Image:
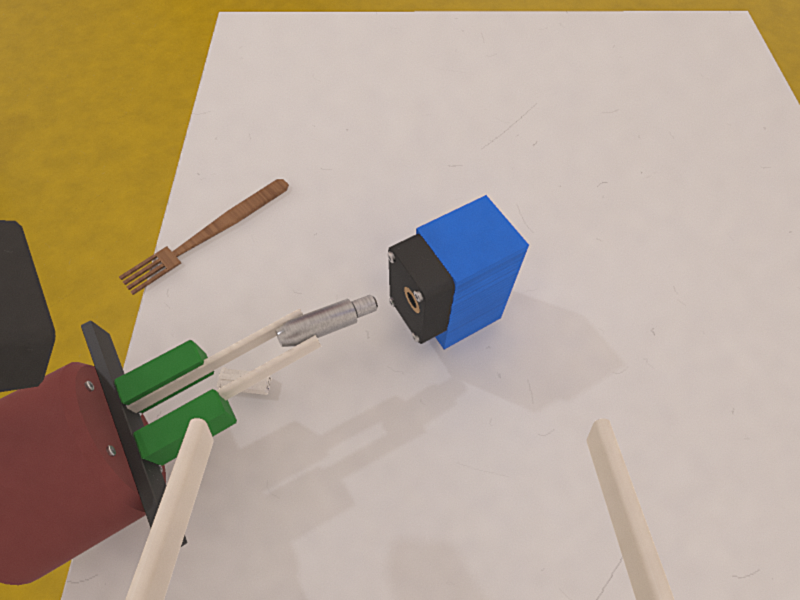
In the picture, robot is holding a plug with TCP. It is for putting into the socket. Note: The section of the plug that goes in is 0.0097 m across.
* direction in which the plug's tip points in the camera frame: [0.88, -0.34, 0.34]
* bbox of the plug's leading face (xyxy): [372, 296, 377, 307]
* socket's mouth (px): (411, 300)
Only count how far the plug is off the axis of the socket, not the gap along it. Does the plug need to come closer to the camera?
Yes.
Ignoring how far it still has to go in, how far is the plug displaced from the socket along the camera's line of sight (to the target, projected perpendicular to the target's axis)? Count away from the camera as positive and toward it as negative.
+6 mm
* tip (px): (375, 302)
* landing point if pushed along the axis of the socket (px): (402, 288)
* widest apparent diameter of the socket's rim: 18 px
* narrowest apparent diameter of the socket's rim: 5 px
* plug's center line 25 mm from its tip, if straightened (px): (333, 322)
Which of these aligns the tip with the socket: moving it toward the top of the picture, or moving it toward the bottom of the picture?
down
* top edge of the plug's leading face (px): (372, 296)
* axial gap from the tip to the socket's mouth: 17 mm
